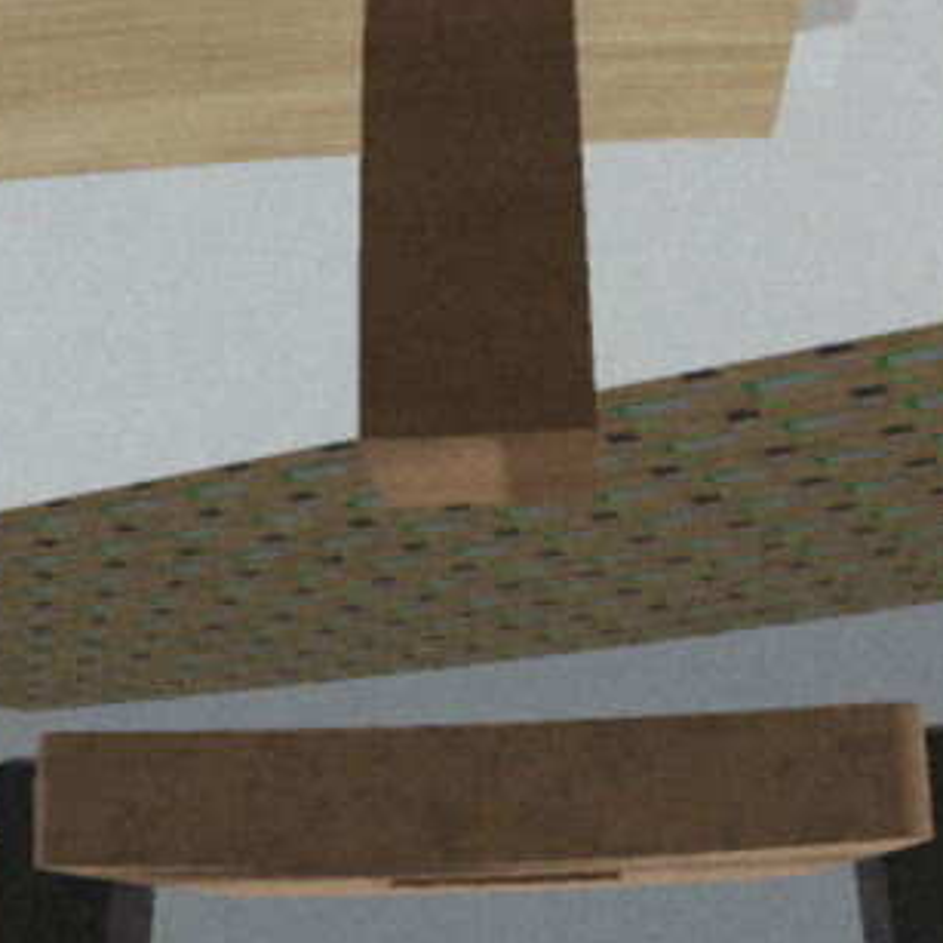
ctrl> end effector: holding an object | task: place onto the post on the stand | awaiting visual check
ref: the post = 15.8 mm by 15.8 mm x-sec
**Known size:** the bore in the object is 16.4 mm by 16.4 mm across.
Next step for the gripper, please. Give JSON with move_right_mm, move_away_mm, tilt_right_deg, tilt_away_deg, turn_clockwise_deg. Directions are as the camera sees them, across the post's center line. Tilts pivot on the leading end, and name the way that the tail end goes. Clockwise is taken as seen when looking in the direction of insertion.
{"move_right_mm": -0.1, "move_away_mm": 0.0, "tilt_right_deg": 0, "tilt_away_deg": 0, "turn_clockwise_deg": 0}
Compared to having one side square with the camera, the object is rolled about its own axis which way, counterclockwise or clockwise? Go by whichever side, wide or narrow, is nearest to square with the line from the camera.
counterclockwise
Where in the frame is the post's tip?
[484, 471]
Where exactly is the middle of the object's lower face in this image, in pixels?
[495, 772]
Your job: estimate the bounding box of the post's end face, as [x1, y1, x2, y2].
[357, 429, 597, 507]
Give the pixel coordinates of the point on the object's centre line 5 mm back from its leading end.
[497, 847]
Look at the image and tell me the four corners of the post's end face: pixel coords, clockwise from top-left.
[357, 440], [597, 429], [595, 498], [386, 507]
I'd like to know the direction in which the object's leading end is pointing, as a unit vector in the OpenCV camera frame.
[-0.04, -0.94, 0.33]
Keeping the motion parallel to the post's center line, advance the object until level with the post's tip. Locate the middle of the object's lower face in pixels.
[485, 471]
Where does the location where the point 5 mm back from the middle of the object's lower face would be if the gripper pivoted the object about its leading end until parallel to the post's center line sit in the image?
[497, 847]
